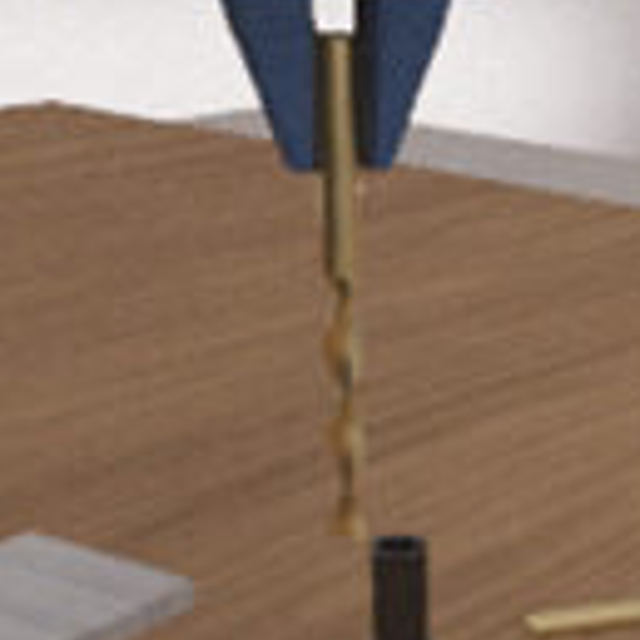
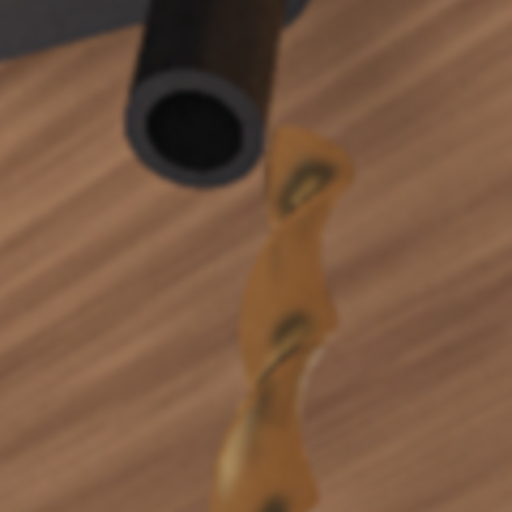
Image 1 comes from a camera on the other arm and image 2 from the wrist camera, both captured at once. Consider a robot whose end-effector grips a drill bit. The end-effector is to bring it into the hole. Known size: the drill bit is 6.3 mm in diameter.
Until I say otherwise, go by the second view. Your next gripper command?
Shift the drill bit 8.4 mm left and 2.6 mm away from the camera. Then push it straight in.
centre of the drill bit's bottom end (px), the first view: (348, 536)
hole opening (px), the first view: (398, 545)
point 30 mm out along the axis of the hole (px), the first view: (393, 380)
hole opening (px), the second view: (194, 131)
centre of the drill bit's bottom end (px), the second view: (313, 151)
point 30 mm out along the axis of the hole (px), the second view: (138, 428)
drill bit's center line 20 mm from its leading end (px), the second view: (287, 339)
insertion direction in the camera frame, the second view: [-0.01, -0.78, 0.63]
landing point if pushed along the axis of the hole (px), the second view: (317, 125)
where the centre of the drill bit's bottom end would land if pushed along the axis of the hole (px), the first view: (349, 552)
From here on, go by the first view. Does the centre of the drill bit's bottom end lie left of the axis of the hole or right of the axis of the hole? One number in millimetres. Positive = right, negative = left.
-8.4
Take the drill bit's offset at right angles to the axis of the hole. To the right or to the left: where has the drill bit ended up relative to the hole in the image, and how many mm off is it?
To the left, 8.4 mm
